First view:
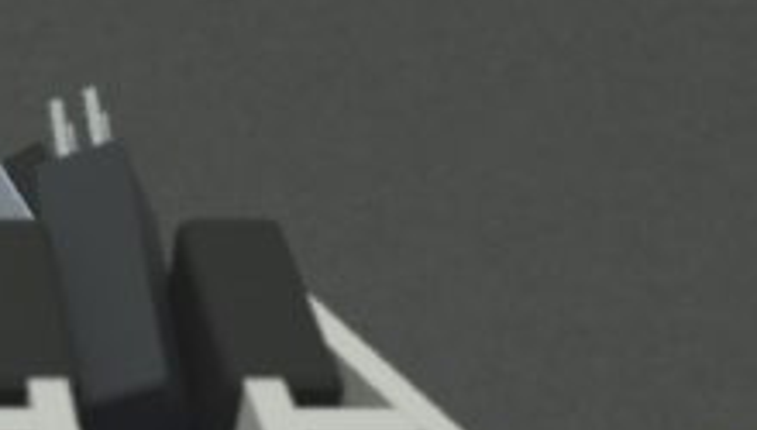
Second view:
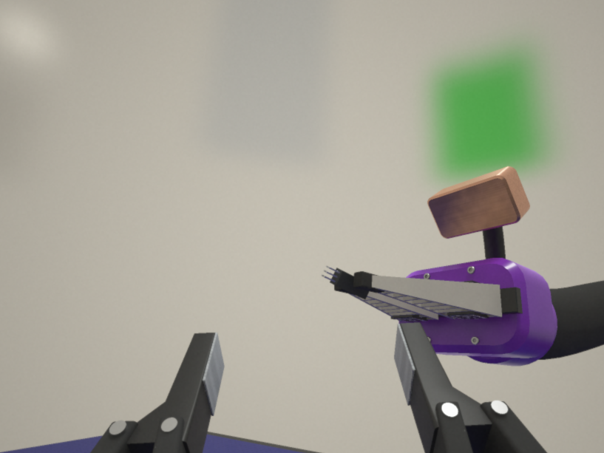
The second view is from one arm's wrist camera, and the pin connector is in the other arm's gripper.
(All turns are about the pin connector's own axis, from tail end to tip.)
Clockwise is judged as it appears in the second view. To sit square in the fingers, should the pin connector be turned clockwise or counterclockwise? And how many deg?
25° counterclockwise
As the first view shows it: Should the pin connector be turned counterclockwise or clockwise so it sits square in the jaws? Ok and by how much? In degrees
25° clockwise
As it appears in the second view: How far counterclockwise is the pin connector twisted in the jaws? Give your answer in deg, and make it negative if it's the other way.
-25
